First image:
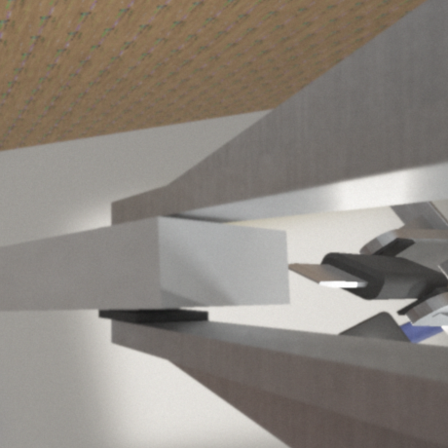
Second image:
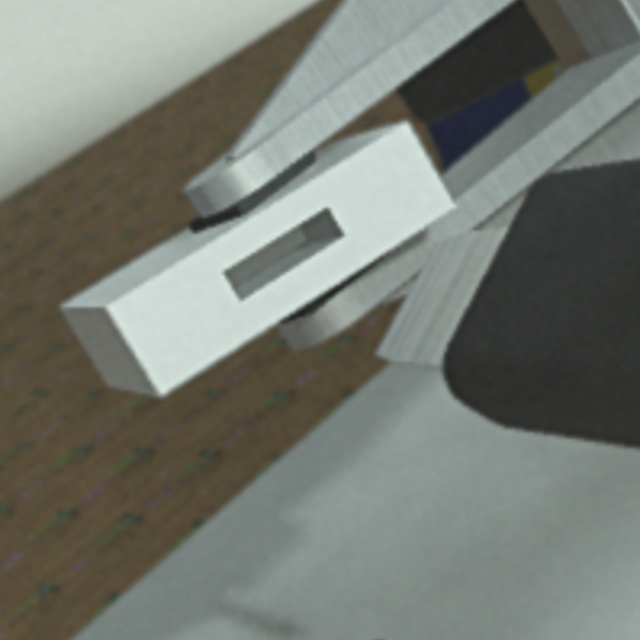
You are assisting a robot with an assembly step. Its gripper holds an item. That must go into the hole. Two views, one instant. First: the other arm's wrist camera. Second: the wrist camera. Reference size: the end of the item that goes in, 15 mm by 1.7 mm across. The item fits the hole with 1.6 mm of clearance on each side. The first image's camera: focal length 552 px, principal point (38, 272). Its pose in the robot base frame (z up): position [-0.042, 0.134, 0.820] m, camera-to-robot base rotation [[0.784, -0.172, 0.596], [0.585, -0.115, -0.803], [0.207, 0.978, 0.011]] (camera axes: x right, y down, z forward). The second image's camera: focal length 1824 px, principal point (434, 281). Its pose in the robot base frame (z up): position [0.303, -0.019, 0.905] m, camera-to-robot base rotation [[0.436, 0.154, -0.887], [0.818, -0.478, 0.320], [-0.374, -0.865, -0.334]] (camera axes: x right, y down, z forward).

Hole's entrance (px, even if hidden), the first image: (184, 277)
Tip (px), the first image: (301, 274)
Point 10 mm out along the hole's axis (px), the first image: (211, 277)
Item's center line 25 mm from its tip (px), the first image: (338, 275)
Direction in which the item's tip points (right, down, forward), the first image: [-0.81, -0.02, -0.59]
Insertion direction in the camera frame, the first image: [-0.81, -0.02, -0.59]
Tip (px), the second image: (409, 300)
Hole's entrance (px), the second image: (284, 253)
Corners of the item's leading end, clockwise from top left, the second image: (435, 243), (441, 247), (382, 358), (375, 354)
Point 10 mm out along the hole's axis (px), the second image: (305, 251)
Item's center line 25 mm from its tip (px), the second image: (502, 299)
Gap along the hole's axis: 69.5 mm
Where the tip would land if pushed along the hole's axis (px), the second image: (238, 301)
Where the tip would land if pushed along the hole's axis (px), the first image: (154, 270)
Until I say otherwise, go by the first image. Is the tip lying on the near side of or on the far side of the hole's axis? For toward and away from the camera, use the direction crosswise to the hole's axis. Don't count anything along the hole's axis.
Far side
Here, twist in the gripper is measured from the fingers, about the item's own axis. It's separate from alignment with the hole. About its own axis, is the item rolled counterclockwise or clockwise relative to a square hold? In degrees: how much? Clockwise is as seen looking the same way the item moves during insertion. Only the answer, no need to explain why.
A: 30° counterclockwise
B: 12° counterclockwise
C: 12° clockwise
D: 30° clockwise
D
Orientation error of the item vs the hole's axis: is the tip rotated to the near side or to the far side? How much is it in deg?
0°
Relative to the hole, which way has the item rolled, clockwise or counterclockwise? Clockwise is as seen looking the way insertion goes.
Counterclockwise
